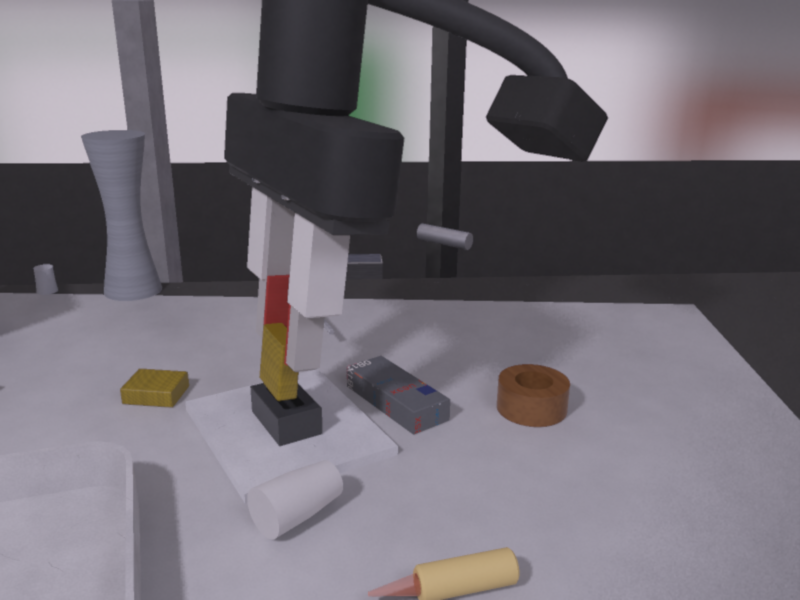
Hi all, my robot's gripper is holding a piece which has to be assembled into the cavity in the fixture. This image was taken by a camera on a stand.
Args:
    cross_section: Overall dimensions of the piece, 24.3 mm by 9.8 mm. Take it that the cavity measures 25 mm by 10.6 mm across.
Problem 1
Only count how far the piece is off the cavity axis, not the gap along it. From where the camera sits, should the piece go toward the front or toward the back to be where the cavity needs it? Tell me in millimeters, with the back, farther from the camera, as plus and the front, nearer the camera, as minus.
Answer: +8 mm
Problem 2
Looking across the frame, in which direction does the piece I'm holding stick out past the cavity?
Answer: To the left.
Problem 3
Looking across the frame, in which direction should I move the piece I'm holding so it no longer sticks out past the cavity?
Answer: To the right.
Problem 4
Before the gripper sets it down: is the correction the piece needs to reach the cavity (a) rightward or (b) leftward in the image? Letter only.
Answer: a
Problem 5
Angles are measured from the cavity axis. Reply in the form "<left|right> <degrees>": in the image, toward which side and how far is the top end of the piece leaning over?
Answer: right 7
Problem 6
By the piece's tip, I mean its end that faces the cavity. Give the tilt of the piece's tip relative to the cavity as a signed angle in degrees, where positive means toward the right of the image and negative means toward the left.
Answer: -7°
